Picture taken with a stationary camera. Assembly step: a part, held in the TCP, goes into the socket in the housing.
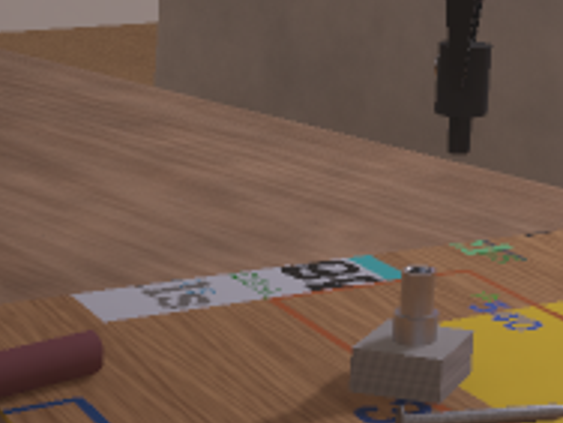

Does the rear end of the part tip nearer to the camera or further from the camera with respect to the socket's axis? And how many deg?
Unclear from this view: somewhere between 17.0° nearer and 15.0° further. I'd look again from closer, or from another side.

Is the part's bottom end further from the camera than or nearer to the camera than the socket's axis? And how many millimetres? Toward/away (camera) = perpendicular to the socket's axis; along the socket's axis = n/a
Hard to tell from this view: somewhere between 0.0 mm and 16.0 mm further. I'd look again from closer, or from another side.

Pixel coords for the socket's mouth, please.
[419, 270]

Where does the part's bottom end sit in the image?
[458, 152]

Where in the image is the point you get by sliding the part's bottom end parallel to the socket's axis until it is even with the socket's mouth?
[450, 266]

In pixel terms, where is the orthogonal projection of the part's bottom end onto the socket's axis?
[427, 154]
